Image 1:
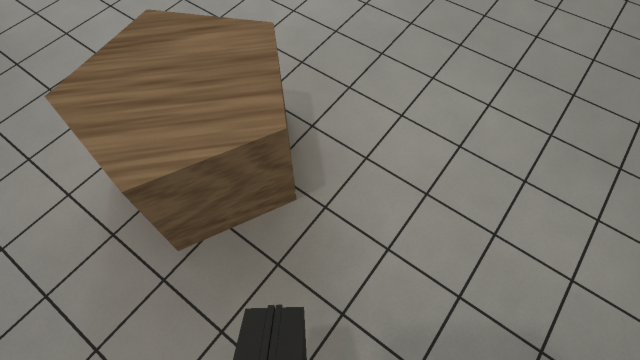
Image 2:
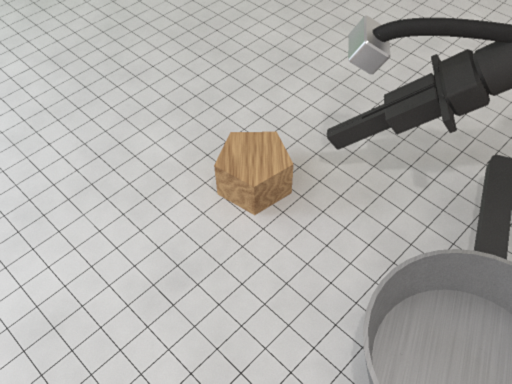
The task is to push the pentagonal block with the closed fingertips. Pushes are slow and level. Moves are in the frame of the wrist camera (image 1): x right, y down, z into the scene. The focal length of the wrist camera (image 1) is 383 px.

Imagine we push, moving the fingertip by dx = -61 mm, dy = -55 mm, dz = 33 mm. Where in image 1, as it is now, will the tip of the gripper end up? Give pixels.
[89, 114]

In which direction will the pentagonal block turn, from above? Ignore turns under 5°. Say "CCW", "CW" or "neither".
CW
